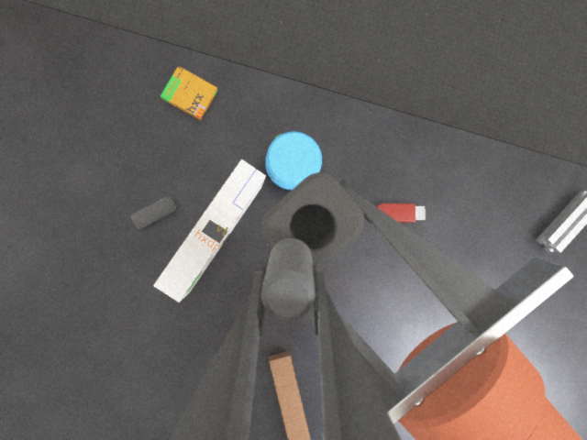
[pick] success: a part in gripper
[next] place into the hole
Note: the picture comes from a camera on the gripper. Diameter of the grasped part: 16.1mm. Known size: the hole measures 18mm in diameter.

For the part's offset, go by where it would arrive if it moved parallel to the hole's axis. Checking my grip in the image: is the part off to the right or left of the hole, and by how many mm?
Left, 8.4 mm

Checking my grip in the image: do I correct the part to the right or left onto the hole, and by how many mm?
Right, 8.4 mm

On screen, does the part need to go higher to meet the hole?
Yes

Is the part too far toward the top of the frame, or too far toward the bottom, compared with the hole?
Too far toward the bottom

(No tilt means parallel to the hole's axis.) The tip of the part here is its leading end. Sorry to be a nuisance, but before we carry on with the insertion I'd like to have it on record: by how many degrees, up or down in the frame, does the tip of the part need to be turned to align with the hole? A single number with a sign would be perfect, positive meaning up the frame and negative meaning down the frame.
-7°

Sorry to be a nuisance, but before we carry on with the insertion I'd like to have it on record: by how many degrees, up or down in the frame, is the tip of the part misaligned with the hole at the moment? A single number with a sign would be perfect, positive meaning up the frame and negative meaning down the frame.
+7°
